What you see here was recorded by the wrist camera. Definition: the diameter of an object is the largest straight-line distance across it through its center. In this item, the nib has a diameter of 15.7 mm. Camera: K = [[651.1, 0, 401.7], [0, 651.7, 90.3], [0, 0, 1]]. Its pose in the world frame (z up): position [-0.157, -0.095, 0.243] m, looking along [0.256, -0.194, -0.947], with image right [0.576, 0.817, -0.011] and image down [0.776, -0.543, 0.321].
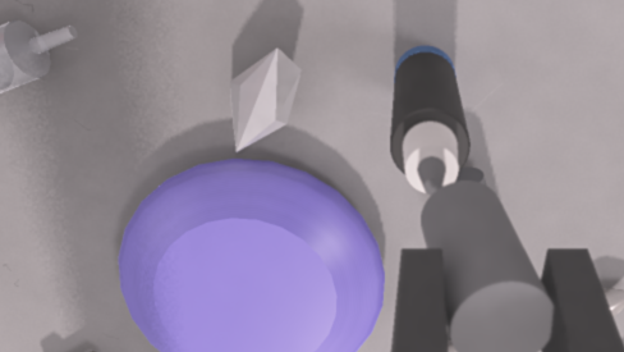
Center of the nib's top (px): (432, 187)
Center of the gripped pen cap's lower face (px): (461, 216)
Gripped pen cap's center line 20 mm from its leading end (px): (480, 267)
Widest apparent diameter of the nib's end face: 19 px
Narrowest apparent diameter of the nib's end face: 17 px
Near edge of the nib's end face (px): (431, 178)
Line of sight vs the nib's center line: 27°
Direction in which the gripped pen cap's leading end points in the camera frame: [-0.12, -0.36, 0.92]
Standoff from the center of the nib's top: 8 mm
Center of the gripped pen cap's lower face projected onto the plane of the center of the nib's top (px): (459, 201)
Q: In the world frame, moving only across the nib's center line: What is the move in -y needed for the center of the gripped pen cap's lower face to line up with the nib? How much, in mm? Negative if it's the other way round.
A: 3
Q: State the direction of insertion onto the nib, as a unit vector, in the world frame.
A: [0.00, 0.00, -1.00]
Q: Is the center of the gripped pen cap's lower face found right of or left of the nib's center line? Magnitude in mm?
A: Right, 6 mm
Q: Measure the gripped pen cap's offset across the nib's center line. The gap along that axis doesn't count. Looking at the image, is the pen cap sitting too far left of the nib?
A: No
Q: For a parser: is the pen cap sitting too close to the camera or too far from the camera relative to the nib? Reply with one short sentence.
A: It is too far from the camera.
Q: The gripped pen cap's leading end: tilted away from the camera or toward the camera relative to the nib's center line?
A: Toward
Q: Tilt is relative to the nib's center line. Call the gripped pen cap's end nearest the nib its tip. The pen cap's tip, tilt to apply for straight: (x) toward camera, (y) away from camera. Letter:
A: y
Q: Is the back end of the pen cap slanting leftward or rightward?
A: It slants rightward.
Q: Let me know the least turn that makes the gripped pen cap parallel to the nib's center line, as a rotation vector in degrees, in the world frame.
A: [5, -7, 0]
